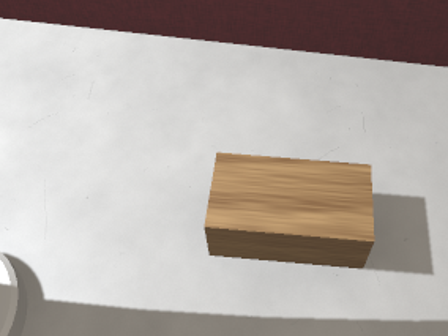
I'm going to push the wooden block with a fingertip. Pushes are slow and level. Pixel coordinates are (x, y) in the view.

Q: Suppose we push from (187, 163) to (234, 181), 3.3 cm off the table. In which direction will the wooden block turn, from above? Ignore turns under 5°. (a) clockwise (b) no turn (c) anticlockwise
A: b
